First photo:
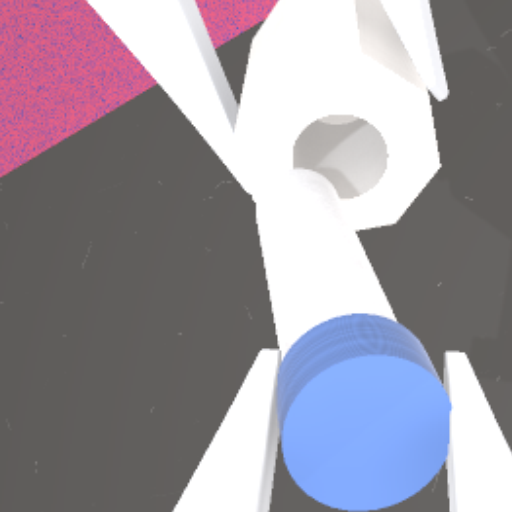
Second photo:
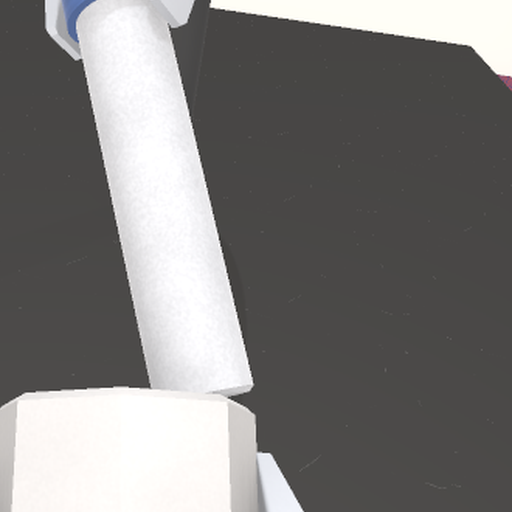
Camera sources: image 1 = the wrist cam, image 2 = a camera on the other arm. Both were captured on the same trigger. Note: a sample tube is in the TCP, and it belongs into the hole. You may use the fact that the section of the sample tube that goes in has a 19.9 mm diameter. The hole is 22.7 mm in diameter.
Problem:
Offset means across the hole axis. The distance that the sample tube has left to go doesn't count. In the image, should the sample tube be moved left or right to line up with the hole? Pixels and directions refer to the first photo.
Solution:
Right

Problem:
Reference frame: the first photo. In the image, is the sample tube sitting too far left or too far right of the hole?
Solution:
Left

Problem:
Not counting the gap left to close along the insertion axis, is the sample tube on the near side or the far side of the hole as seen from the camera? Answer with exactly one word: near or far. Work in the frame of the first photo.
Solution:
far

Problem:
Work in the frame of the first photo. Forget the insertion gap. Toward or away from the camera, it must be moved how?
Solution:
Toward the camera

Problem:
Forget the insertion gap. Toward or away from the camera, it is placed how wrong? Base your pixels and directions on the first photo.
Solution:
Too far away from the camera

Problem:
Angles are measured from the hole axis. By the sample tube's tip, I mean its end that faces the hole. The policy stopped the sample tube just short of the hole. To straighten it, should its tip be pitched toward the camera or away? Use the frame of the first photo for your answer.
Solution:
Its tip should be pitched toward the camera.

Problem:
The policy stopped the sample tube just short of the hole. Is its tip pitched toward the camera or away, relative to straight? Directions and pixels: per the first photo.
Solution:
Its tip is pitched away from the camera.

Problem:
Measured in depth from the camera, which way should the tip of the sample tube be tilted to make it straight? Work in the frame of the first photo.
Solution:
Toward the camera

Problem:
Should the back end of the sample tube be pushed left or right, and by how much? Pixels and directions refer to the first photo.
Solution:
Left, 7°

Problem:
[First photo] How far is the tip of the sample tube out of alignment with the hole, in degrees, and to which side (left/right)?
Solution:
7 degrees, left

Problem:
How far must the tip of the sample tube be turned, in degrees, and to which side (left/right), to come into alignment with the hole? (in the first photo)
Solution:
7 degrees, right
